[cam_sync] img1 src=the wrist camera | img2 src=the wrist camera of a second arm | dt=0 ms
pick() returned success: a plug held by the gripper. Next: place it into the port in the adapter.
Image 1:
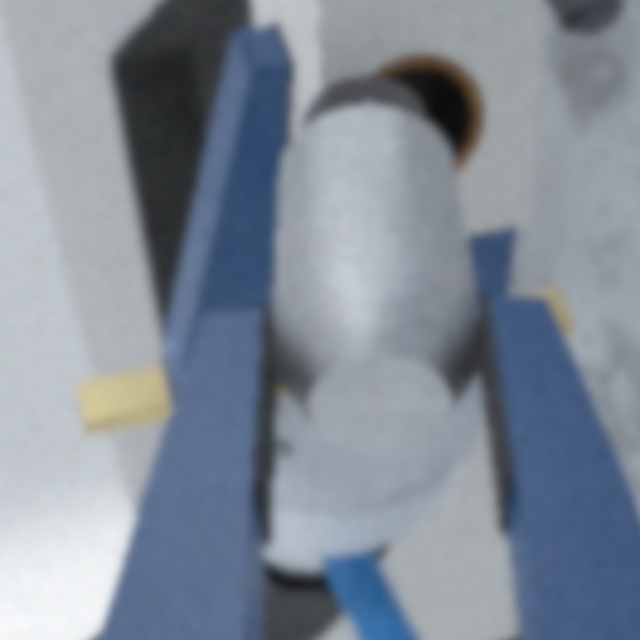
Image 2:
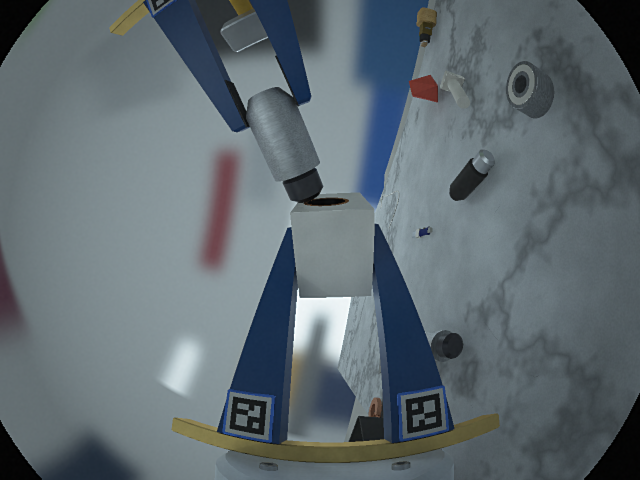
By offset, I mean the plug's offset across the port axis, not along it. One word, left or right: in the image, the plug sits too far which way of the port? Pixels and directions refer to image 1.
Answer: left
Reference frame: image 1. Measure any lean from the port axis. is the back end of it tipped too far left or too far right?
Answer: left
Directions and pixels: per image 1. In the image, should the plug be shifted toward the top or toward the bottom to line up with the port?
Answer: Toward the bottom
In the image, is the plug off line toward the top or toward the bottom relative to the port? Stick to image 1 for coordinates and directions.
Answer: Toward the top
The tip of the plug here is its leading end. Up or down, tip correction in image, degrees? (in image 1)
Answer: Down 12.8°
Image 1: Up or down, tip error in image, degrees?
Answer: Up 12.8°
